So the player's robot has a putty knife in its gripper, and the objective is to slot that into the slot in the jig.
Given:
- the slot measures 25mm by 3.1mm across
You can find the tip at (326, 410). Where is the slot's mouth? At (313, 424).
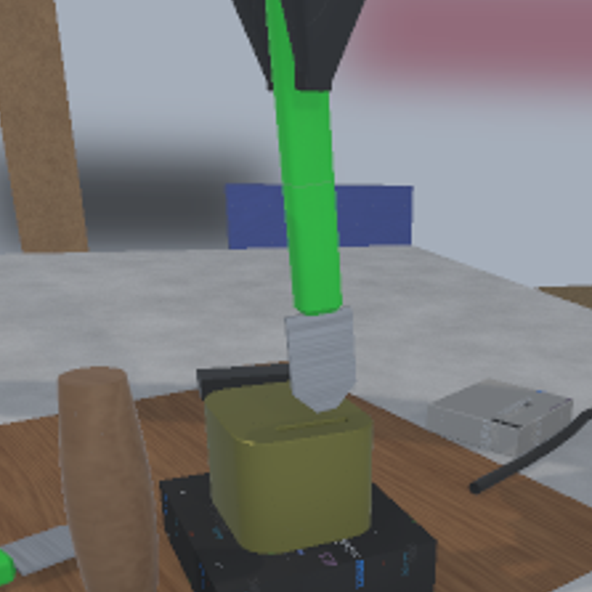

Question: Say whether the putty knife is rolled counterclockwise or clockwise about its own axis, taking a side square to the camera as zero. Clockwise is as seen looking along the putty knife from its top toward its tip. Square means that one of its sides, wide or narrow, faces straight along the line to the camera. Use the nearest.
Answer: Counterclockwise
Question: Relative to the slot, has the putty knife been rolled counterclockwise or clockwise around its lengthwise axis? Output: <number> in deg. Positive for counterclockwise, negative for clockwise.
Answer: 4
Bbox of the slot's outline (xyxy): [276, 417, 348, 430]
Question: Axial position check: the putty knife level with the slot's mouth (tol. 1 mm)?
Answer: No
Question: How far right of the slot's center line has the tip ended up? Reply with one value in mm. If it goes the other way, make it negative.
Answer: 4.5
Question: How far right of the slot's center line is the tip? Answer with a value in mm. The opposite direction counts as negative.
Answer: 4.5
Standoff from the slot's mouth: 4.3 mm
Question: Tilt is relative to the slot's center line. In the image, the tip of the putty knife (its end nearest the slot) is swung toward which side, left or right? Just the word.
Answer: right
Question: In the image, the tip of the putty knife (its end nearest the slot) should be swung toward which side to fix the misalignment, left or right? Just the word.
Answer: left
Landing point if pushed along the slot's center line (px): (326, 421)
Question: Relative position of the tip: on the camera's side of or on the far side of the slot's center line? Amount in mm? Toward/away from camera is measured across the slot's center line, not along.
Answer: Unclear from this view: somewhere between 0.0 mm and 11.0 mm to the far side. I'd look again from closer, or from another side.
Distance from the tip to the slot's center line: 5.0 mm
